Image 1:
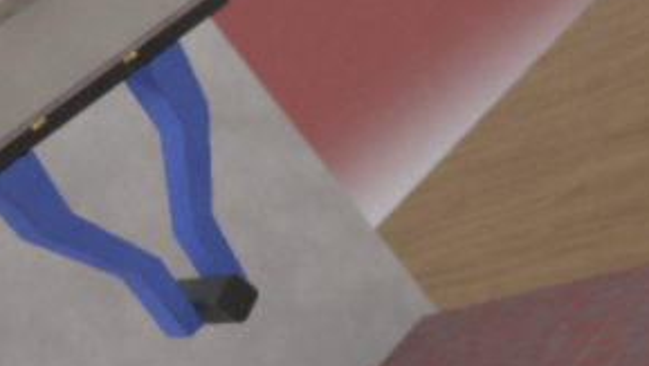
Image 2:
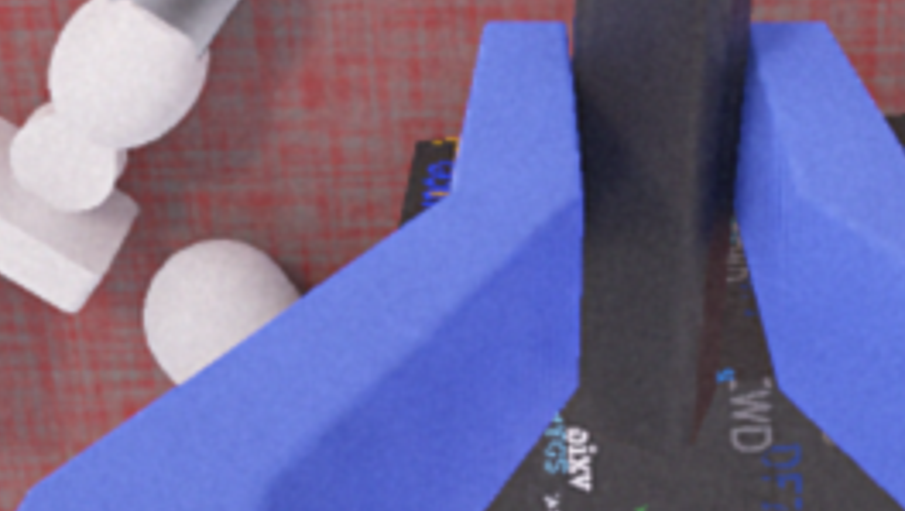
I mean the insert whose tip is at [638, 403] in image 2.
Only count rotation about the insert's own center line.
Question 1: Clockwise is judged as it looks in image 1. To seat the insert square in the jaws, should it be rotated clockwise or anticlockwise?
clockwise
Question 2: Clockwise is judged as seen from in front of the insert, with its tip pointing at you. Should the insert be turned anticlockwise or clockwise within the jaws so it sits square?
clockwise
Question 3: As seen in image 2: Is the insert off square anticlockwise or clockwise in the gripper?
clockwise
